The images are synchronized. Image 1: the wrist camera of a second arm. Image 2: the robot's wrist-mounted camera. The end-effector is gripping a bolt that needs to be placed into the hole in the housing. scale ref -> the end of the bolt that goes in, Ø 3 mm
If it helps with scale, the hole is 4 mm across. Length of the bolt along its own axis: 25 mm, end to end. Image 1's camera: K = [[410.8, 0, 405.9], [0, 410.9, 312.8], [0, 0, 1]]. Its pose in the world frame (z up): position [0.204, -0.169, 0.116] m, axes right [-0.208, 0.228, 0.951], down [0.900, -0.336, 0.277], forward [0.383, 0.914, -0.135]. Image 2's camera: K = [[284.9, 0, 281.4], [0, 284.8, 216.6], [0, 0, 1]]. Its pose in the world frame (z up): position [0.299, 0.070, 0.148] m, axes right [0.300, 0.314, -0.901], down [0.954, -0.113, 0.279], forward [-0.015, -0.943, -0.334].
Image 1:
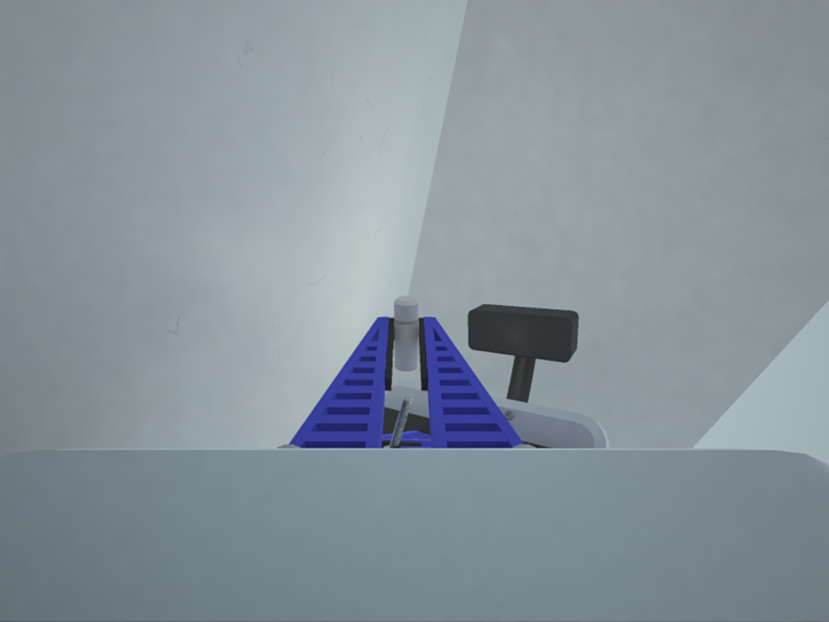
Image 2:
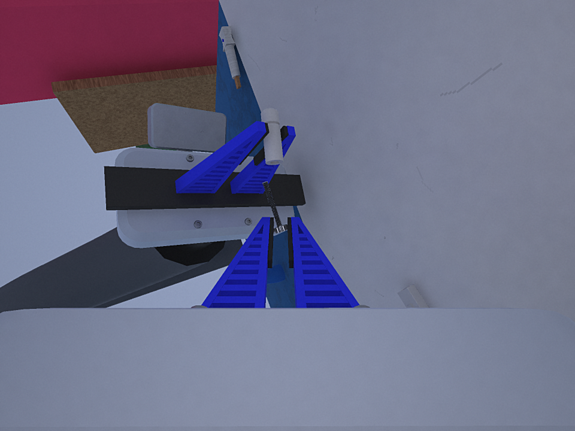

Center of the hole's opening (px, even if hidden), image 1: (406, 365)
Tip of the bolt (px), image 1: (408, 398)
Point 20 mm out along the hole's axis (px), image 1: (406, 416)
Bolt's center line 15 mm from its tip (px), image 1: (396, 435)
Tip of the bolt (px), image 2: (264, 182)
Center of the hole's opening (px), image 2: (274, 162)
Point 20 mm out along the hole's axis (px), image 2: (279, 206)
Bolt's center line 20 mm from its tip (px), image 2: (278, 222)
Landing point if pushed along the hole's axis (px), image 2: (263, 168)
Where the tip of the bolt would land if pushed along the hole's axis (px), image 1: (408, 380)
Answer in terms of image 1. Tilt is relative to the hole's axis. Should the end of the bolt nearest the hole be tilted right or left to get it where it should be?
left
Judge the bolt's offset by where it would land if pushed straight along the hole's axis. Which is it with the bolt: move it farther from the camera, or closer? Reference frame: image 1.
Move it farther from the camera, 9.7 mm.
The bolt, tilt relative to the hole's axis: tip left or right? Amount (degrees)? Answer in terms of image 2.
Left, 13°
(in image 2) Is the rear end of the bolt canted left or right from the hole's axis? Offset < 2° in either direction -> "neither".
Right
